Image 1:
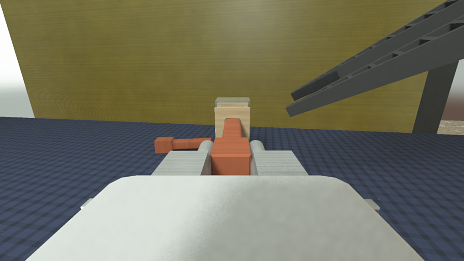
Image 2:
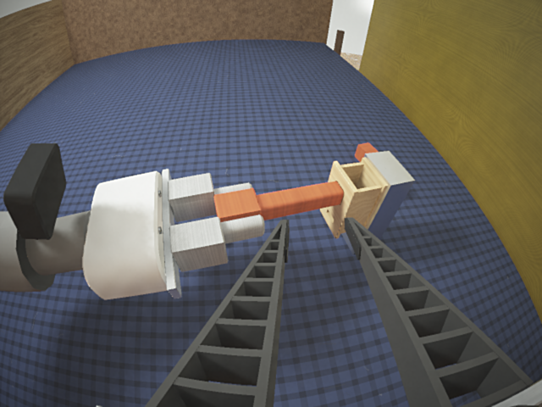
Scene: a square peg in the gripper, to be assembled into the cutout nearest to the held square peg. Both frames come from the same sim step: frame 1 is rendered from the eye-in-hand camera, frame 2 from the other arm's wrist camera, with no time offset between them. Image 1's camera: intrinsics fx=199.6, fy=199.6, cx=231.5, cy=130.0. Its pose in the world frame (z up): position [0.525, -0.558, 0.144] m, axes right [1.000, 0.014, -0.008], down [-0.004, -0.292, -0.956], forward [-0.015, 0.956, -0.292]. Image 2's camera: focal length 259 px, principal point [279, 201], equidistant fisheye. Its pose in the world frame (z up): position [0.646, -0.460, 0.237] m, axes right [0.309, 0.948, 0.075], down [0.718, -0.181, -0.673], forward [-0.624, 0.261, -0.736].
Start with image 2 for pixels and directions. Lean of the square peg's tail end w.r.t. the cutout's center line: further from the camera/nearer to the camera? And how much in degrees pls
0°

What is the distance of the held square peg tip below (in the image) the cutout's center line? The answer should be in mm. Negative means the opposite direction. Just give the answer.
-0.1

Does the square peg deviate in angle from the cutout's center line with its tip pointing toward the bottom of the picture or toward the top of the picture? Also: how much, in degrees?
0°

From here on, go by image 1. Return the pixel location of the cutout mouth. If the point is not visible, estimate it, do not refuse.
[232, 125]

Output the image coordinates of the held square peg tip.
[232, 125]

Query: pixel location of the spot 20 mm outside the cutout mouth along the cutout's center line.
[232, 131]

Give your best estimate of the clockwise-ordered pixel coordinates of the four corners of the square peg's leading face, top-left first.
[225, 118], [239, 118], [239, 132], [225, 132]

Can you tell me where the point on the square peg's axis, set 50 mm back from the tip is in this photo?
[232, 142]

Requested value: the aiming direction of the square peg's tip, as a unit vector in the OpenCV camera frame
[0.01, -0.29, 0.96]

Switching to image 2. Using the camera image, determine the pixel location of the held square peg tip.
[337, 192]

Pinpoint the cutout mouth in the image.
[338, 192]

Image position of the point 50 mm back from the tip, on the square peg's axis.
[282, 203]

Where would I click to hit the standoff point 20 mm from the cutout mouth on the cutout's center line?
[316, 196]

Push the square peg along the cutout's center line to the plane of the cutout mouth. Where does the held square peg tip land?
[338, 192]

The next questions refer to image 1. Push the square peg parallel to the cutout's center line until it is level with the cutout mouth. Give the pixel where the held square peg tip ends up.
[232, 125]
